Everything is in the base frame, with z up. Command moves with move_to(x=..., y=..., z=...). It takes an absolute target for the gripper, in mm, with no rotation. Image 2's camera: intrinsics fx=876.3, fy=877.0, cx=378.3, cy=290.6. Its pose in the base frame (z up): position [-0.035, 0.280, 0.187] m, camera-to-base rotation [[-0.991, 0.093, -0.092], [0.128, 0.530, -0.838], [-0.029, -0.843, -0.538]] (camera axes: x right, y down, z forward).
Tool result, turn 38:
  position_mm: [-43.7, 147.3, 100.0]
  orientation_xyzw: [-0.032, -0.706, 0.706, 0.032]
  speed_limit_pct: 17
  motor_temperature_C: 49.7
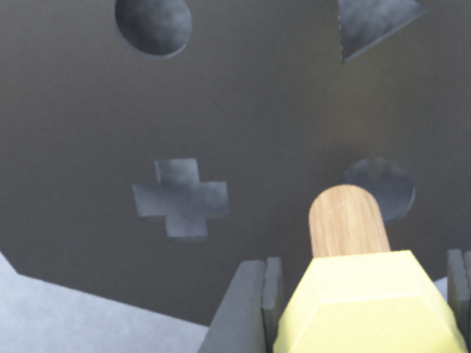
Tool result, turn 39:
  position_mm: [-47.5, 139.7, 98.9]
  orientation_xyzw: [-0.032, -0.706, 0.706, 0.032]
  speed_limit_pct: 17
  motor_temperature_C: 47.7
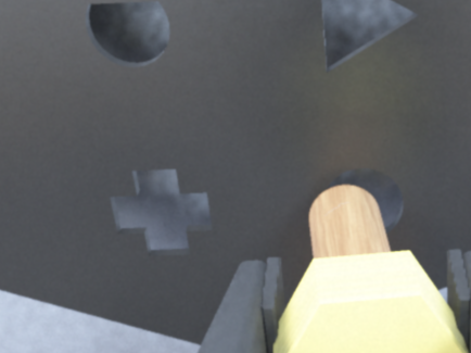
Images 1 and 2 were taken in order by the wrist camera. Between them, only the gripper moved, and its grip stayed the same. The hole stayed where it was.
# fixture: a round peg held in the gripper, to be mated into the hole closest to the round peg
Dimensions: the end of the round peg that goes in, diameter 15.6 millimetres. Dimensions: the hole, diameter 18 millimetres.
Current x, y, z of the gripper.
[-47.5, 139.7, 98.9]
